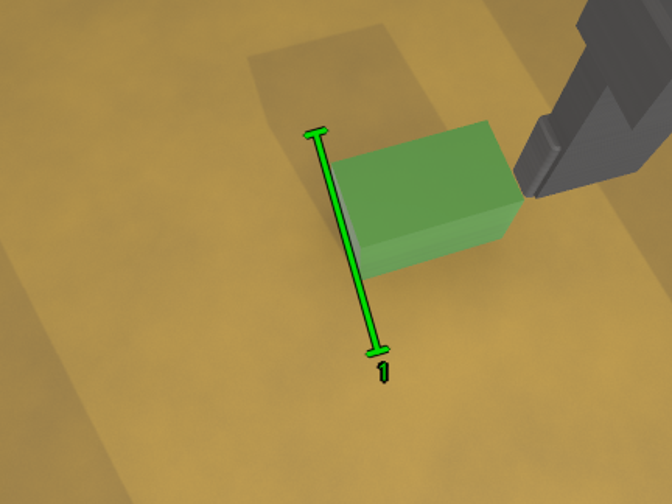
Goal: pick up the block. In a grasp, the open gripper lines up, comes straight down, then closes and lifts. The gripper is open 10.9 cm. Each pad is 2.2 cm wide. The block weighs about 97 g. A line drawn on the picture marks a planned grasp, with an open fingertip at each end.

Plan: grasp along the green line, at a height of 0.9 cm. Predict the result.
It's held firmly, and lifts cleanly.
